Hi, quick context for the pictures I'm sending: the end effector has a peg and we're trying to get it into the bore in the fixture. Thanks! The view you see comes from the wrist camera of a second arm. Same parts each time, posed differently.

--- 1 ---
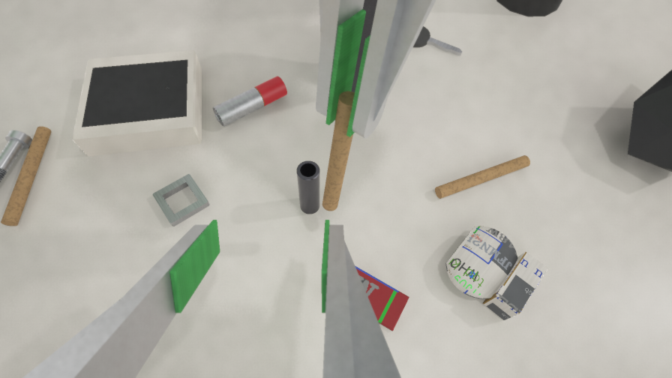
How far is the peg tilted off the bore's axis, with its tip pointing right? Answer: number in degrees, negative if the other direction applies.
-5
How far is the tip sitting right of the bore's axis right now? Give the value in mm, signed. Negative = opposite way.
10.9
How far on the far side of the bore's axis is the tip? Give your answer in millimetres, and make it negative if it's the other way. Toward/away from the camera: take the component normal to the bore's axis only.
-20.6
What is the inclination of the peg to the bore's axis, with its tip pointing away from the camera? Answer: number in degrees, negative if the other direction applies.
-8
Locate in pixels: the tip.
[330, 204]
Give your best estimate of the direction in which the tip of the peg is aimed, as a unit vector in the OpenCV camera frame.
[-0.12, 0.60, 0.79]

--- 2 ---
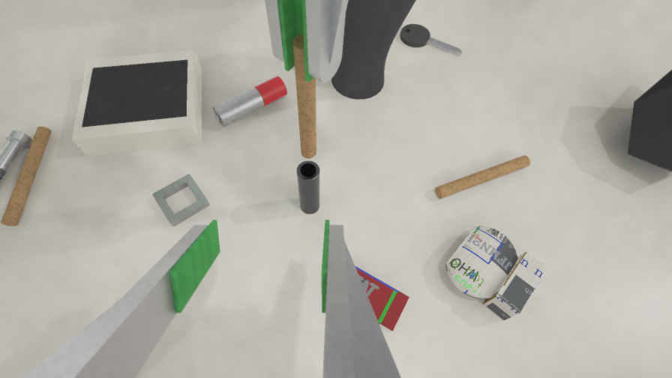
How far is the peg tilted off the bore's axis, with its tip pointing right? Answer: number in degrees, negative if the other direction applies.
0
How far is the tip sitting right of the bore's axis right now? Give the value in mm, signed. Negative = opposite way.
0.7
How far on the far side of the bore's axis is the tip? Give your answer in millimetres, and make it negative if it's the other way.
3.1
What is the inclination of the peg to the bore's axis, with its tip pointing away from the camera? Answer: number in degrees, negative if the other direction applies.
0
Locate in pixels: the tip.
[308, 152]
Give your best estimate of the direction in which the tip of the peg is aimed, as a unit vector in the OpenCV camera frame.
[-0.04, 0.49, 0.87]

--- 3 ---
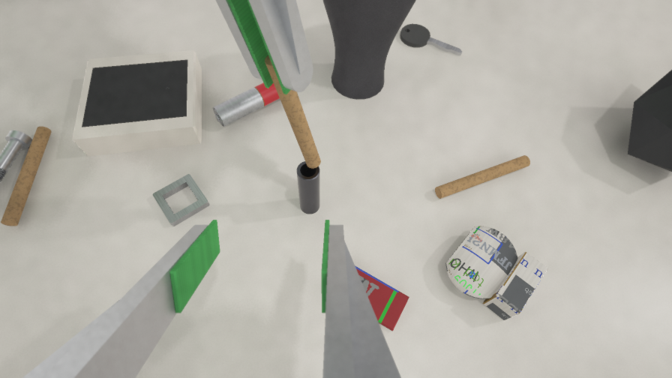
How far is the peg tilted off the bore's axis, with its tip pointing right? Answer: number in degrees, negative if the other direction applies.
12
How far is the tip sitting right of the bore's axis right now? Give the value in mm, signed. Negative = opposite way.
3.0
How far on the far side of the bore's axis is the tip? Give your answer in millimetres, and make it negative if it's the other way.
4.0
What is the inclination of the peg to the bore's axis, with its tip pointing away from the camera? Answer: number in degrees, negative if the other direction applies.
-4
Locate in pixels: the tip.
[313, 162]
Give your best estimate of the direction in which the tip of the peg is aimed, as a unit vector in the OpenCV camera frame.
[0.17, 0.53, 0.83]

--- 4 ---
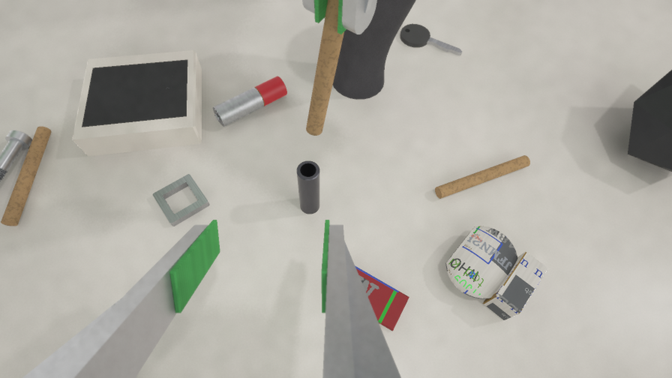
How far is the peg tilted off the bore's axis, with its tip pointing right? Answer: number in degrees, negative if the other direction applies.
-9
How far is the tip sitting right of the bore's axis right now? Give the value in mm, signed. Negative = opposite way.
3.6
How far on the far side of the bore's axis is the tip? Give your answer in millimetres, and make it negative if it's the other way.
4.7
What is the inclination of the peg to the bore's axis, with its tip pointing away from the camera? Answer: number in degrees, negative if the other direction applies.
-7
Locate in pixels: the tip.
[314, 129]
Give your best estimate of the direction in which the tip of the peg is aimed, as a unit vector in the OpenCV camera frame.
[-0.18, 0.59, 0.79]

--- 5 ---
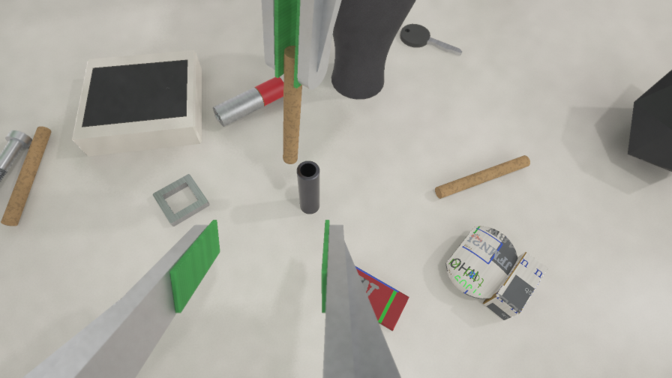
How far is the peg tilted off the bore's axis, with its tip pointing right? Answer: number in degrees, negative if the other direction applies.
-5
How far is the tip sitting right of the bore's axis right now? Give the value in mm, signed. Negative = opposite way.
-8.7
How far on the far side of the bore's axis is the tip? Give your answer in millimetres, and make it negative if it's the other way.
7.6
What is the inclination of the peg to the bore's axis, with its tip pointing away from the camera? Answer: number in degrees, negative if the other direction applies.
-4
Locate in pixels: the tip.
[290, 158]
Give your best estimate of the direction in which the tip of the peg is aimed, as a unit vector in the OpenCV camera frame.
[-0.12, 0.54, 0.83]

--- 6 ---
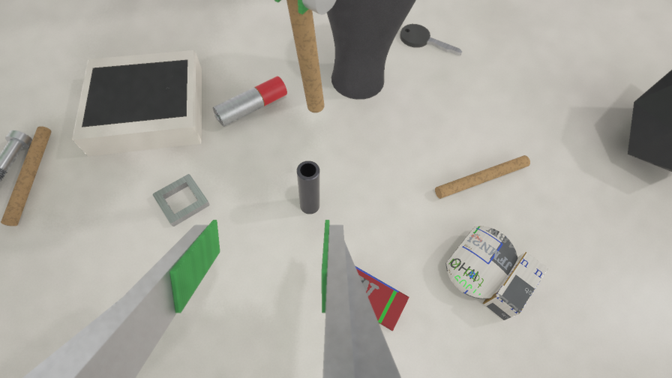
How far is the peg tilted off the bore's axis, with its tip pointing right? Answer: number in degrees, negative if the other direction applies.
5
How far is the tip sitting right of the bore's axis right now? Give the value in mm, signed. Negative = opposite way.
4.5
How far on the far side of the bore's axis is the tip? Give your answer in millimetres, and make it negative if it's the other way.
10.2
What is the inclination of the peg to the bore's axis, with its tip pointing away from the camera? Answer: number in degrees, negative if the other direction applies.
4
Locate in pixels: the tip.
[315, 105]
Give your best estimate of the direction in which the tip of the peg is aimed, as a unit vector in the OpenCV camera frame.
[0.05, 0.42, 0.91]

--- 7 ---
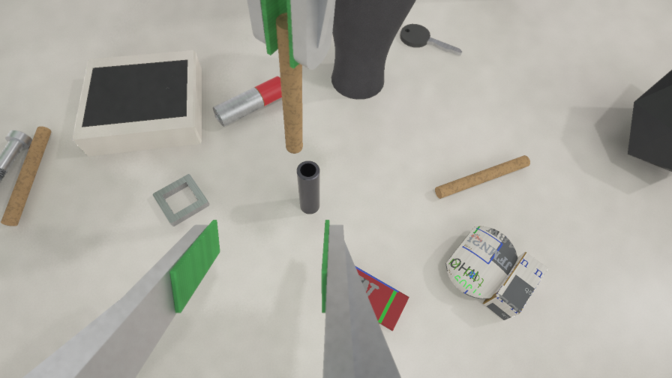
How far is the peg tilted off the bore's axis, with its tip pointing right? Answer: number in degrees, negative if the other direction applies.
-2
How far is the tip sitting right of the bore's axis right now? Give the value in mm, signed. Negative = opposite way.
-5.8
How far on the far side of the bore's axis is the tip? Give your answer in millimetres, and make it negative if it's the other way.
-3.3
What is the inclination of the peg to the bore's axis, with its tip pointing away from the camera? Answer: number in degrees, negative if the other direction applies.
1
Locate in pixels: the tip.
[294, 146]
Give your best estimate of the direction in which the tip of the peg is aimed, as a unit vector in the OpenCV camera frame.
[-0.07, 0.47, 0.88]

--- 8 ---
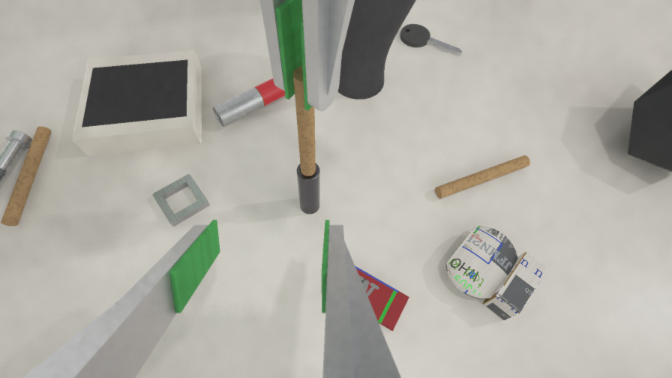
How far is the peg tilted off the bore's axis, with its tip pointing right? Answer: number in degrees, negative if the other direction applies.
0
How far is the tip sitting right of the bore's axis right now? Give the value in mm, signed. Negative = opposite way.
0.0
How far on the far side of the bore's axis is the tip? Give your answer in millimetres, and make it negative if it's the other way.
0.0
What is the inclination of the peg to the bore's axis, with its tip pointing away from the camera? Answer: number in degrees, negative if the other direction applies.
0
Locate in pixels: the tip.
[308, 169]
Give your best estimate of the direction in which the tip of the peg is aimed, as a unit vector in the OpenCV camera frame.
[-0.04, 0.49, 0.87]
